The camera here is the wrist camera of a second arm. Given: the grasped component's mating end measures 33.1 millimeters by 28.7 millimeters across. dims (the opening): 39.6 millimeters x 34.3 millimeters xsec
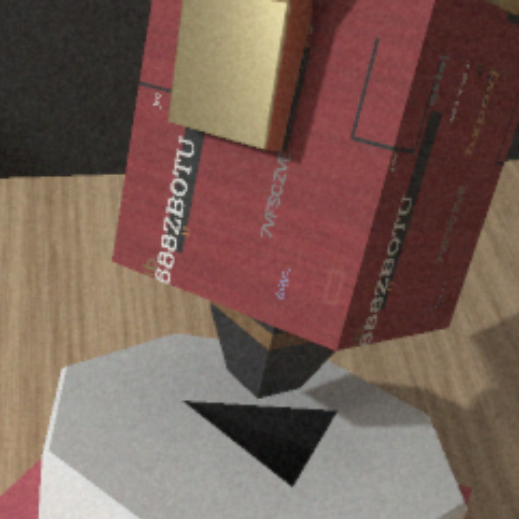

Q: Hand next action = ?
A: Tilt the grasped component's rear end 10° closer to the camera, pivoting on its tip. Turn it 19° counterclockwise, as seen from its rear end. Shift the grasped component 4.4 mm right and 3.6 mm closer to the camera. Then push it straight in.
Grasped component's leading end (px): (261, 385)
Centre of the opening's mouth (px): (270, 430)
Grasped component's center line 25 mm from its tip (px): (288, 278)
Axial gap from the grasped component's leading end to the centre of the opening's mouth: 9.0 mm
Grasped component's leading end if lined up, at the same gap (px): (279, 397)
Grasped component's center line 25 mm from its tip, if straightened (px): (284, 283)
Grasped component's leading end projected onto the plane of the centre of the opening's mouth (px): (254, 419)
